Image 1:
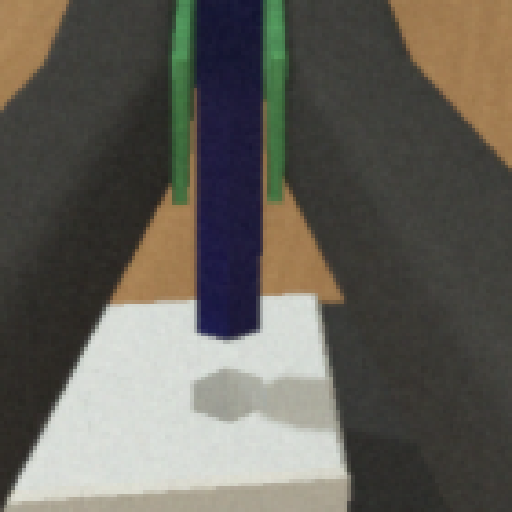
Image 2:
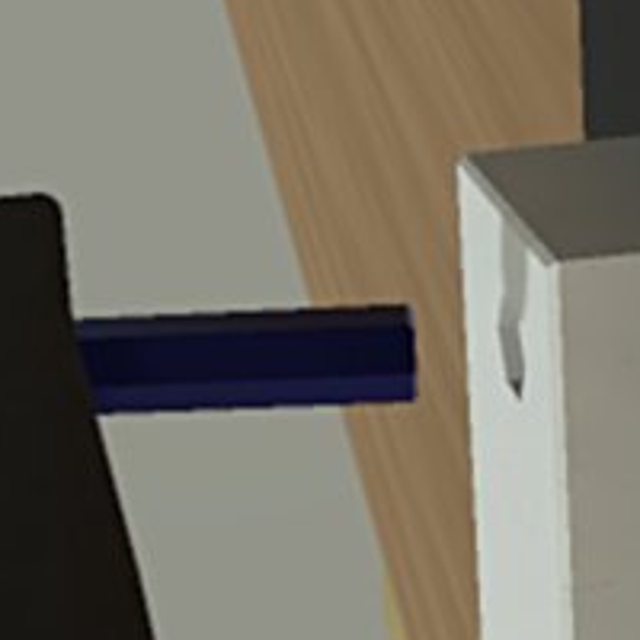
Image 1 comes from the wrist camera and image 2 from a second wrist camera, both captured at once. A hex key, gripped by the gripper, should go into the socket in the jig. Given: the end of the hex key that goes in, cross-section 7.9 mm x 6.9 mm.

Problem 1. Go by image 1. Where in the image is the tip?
(228, 326)

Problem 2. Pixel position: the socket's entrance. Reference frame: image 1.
(228, 394)

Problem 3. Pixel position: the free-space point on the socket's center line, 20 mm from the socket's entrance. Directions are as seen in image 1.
(230, 225)

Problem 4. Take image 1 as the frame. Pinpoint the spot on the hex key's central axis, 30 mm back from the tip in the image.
(229, 46)

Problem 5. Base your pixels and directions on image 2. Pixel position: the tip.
(415, 352)

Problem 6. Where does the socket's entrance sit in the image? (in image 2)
(511, 346)

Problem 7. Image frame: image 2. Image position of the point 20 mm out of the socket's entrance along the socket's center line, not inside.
(263, 373)

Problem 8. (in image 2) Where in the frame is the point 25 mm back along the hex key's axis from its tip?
(106, 365)

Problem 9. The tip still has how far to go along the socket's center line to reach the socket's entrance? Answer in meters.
0.0076 m

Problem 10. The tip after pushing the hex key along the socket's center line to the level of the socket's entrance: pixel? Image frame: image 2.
(508, 342)

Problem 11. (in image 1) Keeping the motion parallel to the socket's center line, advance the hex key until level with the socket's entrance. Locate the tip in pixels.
(228, 388)

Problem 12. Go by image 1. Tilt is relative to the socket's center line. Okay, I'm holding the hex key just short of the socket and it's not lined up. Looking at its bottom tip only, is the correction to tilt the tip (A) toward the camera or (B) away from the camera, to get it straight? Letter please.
B

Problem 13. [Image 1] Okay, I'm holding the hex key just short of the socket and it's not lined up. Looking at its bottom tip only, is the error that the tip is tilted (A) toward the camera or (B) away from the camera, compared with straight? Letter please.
A

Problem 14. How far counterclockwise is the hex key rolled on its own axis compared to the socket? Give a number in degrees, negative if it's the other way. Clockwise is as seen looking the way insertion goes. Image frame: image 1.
-3.1

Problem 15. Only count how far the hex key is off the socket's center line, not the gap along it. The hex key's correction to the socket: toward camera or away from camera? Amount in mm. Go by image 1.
Toward camera, 1.0 mm.
